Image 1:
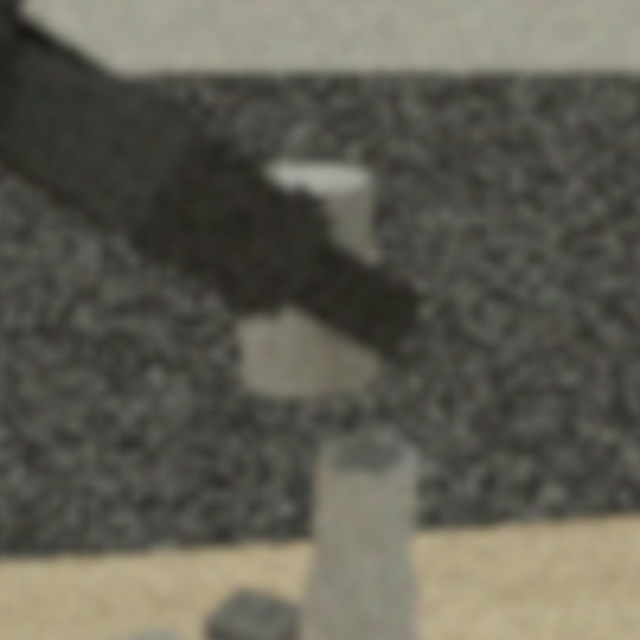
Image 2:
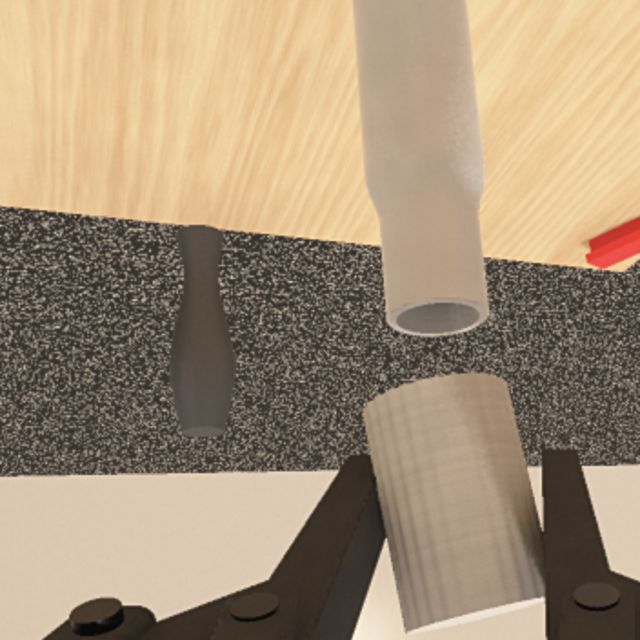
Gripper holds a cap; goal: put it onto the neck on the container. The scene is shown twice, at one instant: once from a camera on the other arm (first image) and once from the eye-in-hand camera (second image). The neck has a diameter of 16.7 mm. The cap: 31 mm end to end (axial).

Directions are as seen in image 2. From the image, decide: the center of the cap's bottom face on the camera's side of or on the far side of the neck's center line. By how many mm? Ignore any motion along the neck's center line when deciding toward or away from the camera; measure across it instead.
12.6 mm to the camera's side
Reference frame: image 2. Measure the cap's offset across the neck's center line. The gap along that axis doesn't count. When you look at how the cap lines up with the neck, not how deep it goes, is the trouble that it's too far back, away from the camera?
No
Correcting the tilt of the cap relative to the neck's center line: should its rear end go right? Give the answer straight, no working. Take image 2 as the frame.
No
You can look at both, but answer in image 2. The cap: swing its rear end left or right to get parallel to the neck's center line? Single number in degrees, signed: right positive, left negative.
-7
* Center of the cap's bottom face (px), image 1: (310, 375)
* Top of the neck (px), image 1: (367, 454)
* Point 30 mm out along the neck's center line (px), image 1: (374, 284)
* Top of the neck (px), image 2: (438, 318)
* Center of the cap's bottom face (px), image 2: (435, 399)
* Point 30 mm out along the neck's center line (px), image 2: (454, 498)
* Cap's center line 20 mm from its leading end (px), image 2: (464, 533)
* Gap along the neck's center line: 17.4 mm
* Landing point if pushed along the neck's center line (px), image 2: (426, 289)
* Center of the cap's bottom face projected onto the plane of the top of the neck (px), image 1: (307, 474)
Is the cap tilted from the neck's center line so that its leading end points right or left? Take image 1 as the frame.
Right
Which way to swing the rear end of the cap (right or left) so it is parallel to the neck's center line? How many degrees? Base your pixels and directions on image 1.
4 deg right
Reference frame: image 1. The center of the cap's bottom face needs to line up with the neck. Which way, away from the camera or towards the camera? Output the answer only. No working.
Away
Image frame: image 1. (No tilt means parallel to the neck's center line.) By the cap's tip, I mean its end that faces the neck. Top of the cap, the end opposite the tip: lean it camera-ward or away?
Camera-ward
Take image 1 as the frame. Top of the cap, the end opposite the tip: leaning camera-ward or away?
Away
